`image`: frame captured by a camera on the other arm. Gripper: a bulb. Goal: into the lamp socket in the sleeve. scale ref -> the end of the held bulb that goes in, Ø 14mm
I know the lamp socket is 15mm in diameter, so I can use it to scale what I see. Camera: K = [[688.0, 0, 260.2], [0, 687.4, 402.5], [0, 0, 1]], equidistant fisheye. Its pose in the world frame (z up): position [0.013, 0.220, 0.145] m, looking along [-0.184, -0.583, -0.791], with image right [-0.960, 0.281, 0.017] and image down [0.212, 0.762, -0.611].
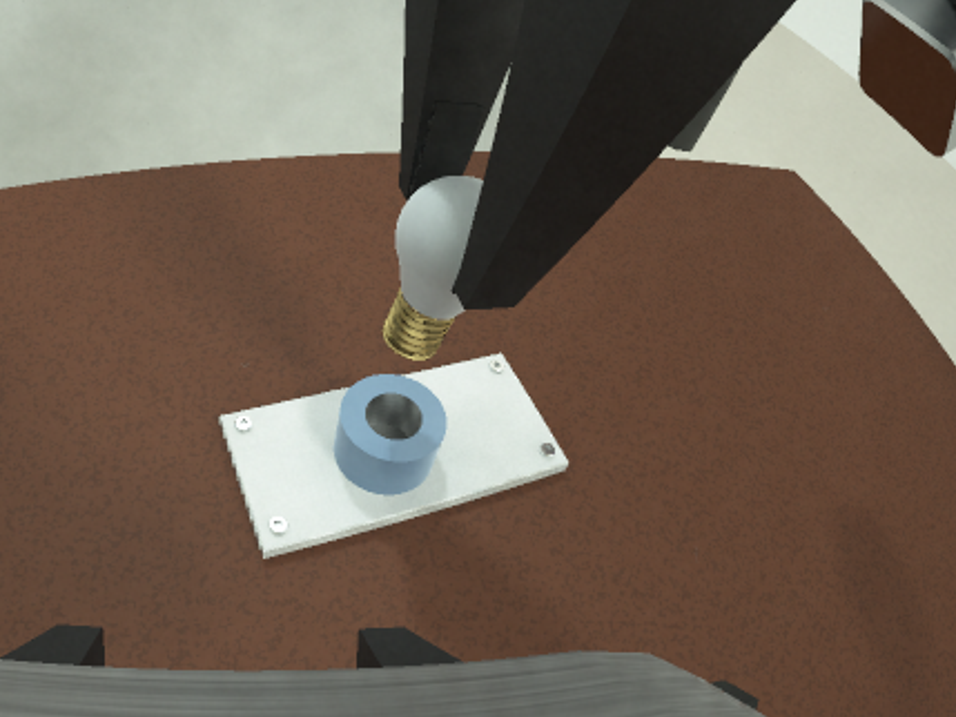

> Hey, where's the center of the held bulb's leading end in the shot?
(408, 339)

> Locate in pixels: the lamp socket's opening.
(394, 415)

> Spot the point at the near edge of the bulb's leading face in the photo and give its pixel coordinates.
(404, 359)

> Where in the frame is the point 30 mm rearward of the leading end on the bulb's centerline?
(459, 240)

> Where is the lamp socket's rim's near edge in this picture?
(387, 438)

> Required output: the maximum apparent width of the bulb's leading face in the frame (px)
58 px

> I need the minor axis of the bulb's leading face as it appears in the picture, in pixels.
37 px

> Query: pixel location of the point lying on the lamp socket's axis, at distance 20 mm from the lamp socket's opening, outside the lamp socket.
(408, 364)

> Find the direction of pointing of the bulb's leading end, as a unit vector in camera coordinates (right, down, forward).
[-0.20, 0.61, 0.77]

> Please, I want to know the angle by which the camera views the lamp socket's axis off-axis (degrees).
38 deg

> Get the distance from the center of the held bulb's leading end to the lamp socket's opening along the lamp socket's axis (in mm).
25.4 mm

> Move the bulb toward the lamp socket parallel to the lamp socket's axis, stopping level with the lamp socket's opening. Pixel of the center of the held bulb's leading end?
(391, 406)

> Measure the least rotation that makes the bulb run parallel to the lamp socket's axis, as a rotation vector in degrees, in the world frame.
[2, 10, 0]

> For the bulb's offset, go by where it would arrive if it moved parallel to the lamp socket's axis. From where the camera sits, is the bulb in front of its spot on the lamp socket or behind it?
behind

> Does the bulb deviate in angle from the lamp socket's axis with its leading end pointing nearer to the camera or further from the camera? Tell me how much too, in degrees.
Nearer, 4 deg

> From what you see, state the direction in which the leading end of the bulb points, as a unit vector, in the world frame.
[0.18, -0.04, -0.98]

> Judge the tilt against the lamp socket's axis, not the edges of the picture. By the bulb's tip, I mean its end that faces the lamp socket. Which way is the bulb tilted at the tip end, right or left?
Left

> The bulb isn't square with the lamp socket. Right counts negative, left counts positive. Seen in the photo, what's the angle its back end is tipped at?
-10°

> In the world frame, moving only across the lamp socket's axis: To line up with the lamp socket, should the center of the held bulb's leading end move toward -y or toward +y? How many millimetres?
+y, 2.9 mm

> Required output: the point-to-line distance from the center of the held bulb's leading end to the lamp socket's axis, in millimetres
3.0 mm
